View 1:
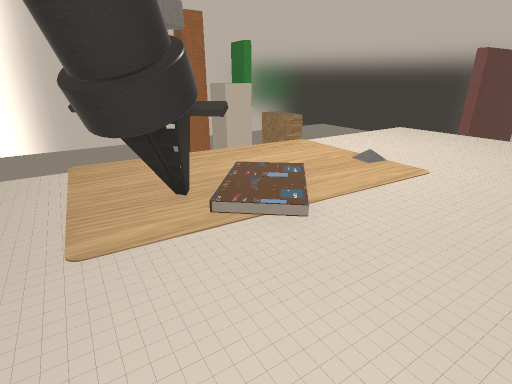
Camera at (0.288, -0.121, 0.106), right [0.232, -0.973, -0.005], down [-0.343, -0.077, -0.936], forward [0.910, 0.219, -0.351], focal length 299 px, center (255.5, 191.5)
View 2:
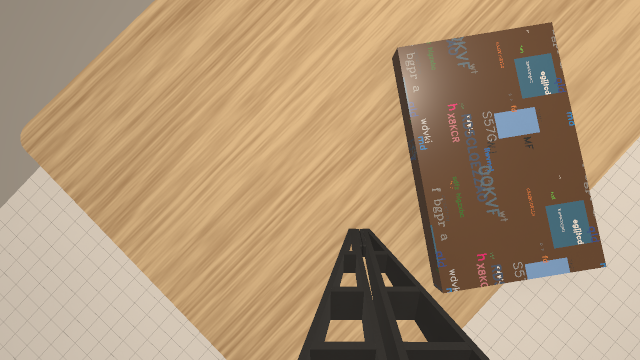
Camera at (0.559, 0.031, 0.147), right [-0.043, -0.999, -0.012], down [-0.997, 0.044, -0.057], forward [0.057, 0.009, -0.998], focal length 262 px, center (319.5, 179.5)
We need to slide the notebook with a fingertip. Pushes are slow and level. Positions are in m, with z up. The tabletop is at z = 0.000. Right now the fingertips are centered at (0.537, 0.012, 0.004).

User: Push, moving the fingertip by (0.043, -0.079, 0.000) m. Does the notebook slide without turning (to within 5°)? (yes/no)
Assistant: yes
